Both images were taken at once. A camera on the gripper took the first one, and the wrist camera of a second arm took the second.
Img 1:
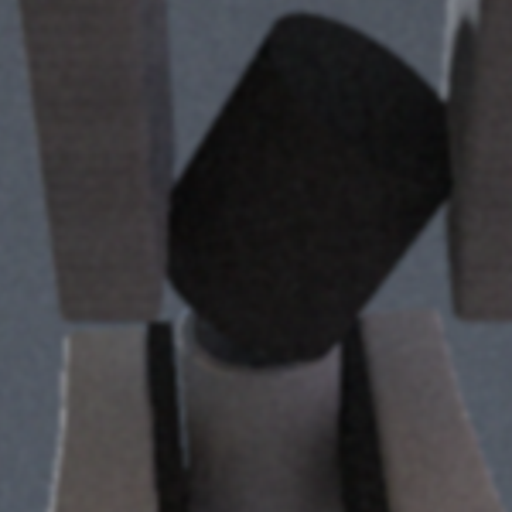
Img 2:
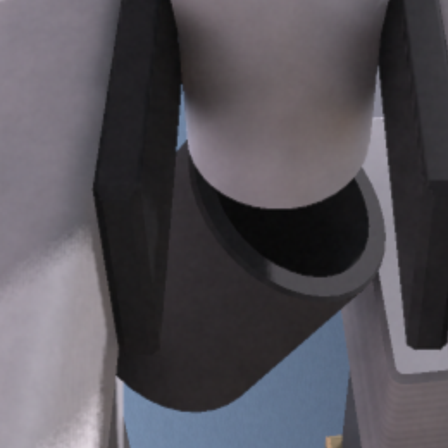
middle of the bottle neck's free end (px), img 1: (259, 326)
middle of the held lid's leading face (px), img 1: (246, 281)
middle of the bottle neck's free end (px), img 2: (279, 132)
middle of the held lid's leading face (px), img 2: (292, 193)
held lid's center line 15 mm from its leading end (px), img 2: (193, 293)
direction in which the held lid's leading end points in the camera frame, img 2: [0.53, -0.65, -0.54]
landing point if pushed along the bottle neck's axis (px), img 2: (293, 149)
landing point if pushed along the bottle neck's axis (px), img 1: (248, 338)
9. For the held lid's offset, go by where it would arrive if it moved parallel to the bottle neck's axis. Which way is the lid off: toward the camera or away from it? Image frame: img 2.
Toward the camera, 1.5 mm.
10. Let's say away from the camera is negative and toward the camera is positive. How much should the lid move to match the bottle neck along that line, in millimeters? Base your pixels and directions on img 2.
-1.5 mm
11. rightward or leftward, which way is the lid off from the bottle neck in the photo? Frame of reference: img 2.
rightward
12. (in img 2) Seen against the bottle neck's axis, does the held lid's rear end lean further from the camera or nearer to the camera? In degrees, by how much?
nearer, 4 deg
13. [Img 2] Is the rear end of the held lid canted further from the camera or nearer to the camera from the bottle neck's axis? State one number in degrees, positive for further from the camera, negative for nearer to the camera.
-4
